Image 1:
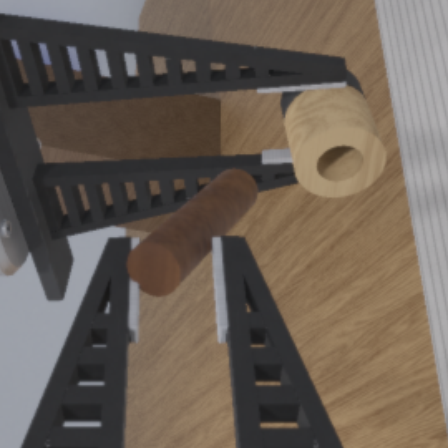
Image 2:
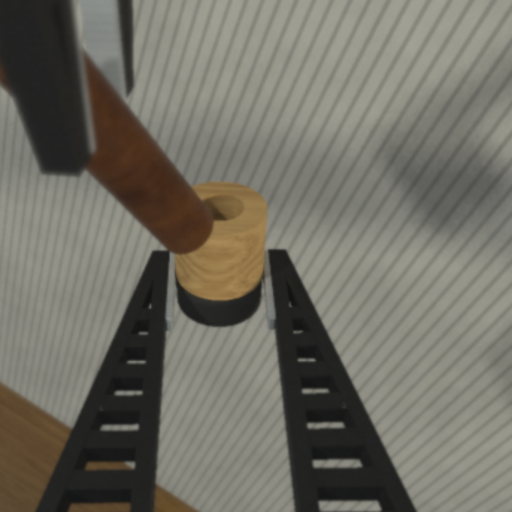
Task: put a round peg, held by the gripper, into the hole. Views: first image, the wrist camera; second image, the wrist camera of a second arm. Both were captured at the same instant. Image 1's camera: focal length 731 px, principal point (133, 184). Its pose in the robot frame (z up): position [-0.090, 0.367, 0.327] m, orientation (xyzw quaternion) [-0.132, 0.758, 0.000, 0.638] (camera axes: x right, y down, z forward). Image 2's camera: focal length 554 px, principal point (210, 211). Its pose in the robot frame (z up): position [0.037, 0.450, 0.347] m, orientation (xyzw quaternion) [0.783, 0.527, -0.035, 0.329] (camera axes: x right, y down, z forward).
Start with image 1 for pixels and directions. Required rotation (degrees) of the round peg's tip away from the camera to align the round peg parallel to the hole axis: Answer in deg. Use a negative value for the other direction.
-26

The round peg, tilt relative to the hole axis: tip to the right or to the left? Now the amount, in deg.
18° right

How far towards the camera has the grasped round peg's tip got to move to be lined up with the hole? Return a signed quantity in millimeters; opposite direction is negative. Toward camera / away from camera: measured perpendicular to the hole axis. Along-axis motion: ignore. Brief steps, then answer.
Image 1: tip at (236, 190), hole at (339, 163)
Image 2: tip at (186, 228), hole at (219, 206)
Let g be the gap along the axis, d the offset away from image 1's camera, and s the offset to the right in image 1
s ≈ -24.4 mm
In image 1 it looks -0.6 mm out along the axis: 0.65 g + 0.75 d + 0.08 s = -0.6
In image 2 it looks -5.8 mm across the axis (right is positive): 0.99 d - 0.15 s = -5.8
Solving: g = 13.1 mm, d = -9.6 mm
Answer: -9.6
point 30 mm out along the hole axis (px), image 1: (366, 253)
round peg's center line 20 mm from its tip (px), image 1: (204, 220)
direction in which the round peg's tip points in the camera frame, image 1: [0.44, -0.30, 0.85]
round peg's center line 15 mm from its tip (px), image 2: (146, 183)
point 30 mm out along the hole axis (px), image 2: (221, 80)
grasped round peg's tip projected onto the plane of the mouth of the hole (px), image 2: (188, 282)
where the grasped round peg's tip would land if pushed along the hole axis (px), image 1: (231, 154)
